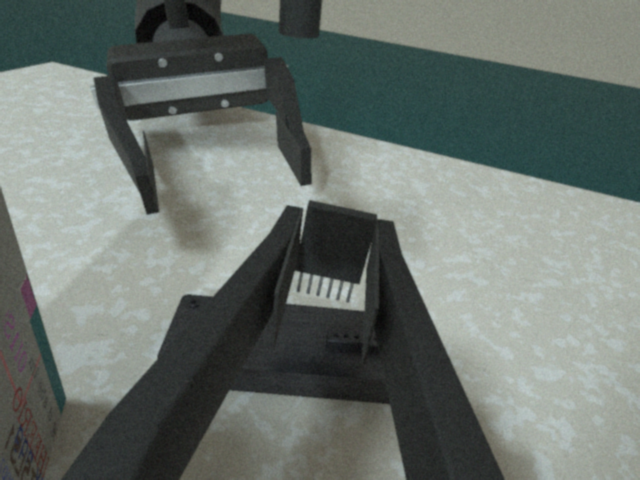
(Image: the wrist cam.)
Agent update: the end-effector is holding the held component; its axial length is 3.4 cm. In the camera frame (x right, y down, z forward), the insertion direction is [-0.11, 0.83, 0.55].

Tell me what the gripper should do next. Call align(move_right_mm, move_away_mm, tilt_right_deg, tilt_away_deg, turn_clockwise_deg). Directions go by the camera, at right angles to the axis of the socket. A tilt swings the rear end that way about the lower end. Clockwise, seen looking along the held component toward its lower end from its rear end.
align(15.7, -6.9, -4, -4, -5)
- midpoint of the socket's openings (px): (361, 337)
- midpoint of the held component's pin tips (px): (322, 296)
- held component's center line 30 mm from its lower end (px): (340, 221)
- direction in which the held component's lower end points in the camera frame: [-0.18, 0.85, 0.50]
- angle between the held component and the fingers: 93 degrees
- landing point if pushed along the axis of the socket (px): (320, 314)
